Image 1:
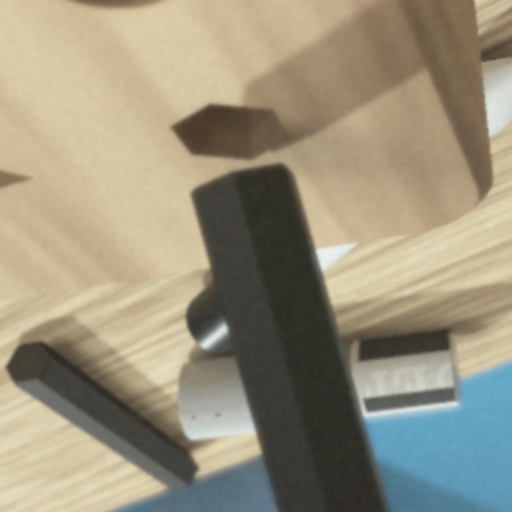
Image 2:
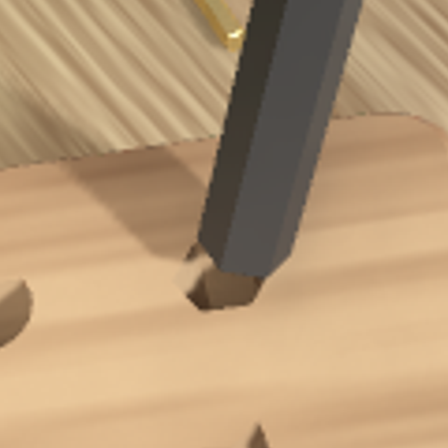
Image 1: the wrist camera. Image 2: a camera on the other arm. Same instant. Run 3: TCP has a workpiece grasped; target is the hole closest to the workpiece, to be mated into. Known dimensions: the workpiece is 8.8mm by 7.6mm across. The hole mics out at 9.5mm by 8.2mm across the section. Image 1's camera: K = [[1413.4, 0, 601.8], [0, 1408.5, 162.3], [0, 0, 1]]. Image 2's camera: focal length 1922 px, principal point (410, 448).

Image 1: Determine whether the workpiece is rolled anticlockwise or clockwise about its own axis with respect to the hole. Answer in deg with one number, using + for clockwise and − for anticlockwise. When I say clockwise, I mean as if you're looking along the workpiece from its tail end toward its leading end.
+6.2
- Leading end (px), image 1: (242, 179)
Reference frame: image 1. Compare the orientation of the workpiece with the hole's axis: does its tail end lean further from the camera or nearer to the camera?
Further
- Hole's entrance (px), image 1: (231, 132)
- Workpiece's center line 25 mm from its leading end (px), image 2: (301, 26)
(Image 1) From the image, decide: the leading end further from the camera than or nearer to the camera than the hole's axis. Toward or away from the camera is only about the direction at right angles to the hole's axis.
Further
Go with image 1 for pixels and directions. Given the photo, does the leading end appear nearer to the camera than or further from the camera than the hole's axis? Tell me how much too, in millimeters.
Further, 2 mm
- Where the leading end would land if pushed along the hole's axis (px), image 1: (241, 146)
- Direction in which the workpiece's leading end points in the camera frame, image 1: [-0.30, -0.94, 0.15]
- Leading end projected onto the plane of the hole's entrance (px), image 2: (247, 269)
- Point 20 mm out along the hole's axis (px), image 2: (187, 129)
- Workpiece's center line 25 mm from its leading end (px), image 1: (328, 486)
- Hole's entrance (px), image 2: (222, 273)
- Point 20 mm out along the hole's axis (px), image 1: (232, 372)
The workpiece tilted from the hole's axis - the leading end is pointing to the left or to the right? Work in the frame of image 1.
Left
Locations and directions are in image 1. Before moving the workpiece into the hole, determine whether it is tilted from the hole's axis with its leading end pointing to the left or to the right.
Left
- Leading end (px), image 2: (243, 249)
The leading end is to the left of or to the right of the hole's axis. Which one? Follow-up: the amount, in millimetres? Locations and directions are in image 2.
Right, 2 mm
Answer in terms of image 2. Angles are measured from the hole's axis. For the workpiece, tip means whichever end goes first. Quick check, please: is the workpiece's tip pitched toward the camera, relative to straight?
Yes
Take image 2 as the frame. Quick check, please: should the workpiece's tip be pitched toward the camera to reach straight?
No
